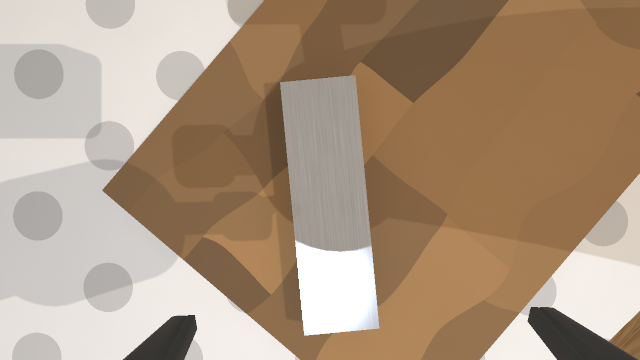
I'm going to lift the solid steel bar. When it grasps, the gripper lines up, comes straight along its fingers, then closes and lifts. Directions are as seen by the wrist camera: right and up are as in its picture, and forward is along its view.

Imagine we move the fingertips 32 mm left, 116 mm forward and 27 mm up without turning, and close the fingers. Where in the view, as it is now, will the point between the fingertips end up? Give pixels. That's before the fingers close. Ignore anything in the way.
(283, 192)

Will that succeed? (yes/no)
no
